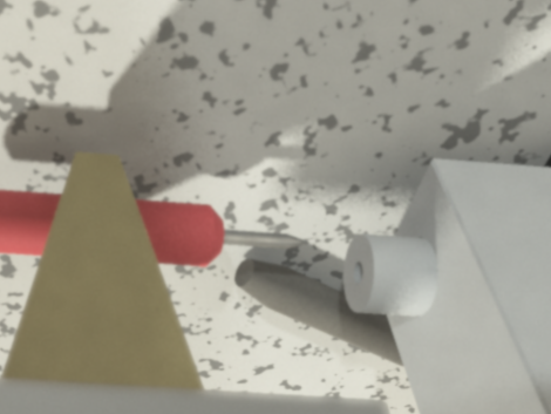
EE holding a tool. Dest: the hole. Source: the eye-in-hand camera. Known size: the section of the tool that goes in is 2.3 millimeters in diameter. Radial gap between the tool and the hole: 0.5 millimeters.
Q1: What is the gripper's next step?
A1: Move the tool 4.0 mm down in the image and 4.6 mm towards the camera. Then guide it straight in.

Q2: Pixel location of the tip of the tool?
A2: (308, 242)

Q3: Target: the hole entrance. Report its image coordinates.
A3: (358, 272)

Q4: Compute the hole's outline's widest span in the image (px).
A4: 23

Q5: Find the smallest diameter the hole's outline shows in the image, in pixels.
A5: 9

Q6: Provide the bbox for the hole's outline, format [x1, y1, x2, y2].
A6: [353, 261, 362, 284]

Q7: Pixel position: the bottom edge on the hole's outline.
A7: (357, 284)

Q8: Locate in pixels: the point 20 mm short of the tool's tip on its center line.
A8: (179, 233)

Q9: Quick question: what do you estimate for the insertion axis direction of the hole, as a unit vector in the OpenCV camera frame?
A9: [1.00, 0.07, 0.07]

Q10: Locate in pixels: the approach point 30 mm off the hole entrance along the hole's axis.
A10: (157, 259)

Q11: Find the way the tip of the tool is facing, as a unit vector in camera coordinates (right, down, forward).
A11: [1.00, 0.07, 0.07]

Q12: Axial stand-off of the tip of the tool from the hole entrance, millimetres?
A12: 6.2 mm

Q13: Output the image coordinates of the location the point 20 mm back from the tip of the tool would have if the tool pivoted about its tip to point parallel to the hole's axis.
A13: (179, 233)

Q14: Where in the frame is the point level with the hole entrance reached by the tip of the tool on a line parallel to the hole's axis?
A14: (347, 245)

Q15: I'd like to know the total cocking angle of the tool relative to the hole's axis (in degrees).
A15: 0
